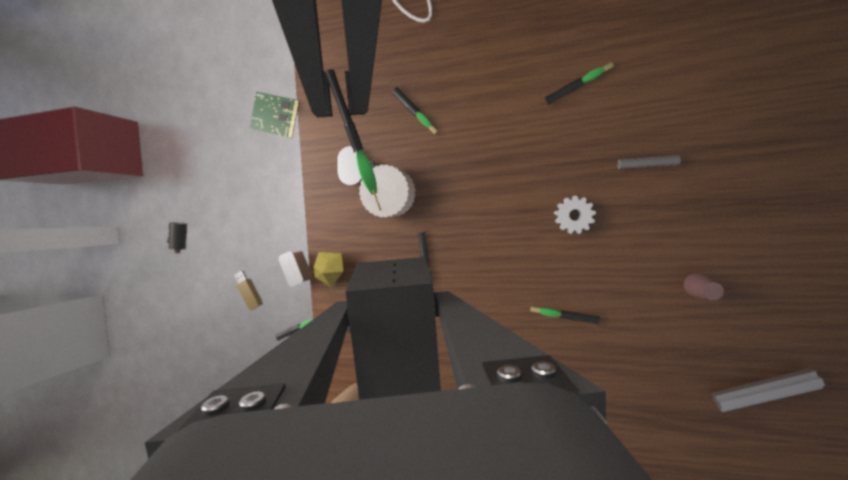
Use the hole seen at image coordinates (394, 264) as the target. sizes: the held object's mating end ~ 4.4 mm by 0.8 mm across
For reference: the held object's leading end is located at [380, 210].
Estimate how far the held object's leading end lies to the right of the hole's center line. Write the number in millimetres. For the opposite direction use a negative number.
-4.0

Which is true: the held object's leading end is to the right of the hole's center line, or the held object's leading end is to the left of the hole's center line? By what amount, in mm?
Left, 4.0 mm

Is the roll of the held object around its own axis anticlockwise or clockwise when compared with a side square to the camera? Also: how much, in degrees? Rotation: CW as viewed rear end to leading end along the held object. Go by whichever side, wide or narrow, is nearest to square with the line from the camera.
Unclear from this view: somewhere between 33 degrees clockwise and 15 degrees anticlockwise. I'd look again from closer, or from another side.

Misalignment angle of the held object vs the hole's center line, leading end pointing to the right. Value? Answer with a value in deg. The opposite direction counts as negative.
14

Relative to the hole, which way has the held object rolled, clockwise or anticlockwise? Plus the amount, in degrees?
Can't tell exactly from this view: probably between 40 degrees clockwise and 9 degrees anticlockwise. A closer look or another angle would help.

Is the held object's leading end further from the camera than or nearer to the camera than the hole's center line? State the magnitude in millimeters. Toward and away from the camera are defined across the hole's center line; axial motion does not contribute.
Further, 2.4 mm

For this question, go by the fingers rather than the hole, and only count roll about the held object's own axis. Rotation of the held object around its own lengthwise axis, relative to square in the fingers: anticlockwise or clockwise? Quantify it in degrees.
Can't tell exactly from this view: probably between 11 degrees clockwise and 38 degrees anticlockwise. I'd look again from closer, or from another side.

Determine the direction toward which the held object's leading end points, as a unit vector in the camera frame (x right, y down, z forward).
[0.32, 0.92, 0.21]

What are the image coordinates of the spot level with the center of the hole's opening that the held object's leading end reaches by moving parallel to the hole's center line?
[386, 264]

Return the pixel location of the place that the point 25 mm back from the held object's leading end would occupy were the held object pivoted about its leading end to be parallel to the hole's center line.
[374, 154]

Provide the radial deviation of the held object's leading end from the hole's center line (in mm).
4.7 mm
